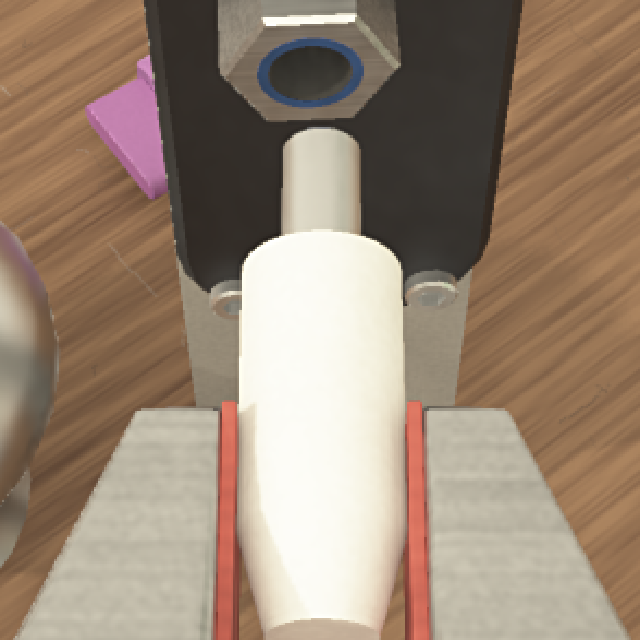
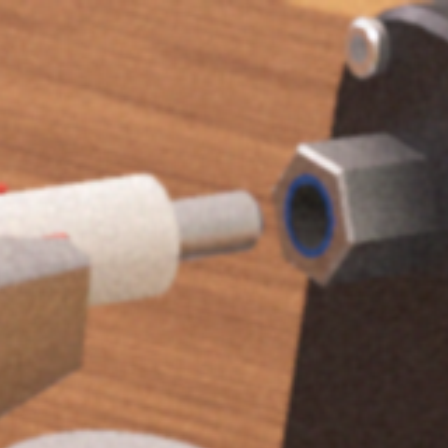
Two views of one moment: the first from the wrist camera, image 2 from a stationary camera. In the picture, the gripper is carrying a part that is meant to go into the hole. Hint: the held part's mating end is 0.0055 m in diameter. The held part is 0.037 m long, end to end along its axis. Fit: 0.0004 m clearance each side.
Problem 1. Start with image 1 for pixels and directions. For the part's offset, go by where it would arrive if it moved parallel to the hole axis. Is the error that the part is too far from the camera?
No

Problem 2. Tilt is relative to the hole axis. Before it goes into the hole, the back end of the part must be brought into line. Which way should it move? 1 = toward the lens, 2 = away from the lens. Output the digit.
1

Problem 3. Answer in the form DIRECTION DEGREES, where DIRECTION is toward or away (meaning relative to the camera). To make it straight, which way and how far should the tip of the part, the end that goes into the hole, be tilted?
away 2

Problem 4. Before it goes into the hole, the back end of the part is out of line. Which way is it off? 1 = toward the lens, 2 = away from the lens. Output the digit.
2

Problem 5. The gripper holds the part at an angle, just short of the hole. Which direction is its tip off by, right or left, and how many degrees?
Right, 3 degrees

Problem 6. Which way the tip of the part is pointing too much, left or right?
It points too much to the right.

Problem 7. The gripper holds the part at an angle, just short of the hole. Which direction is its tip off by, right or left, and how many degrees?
Right, 3 degrees
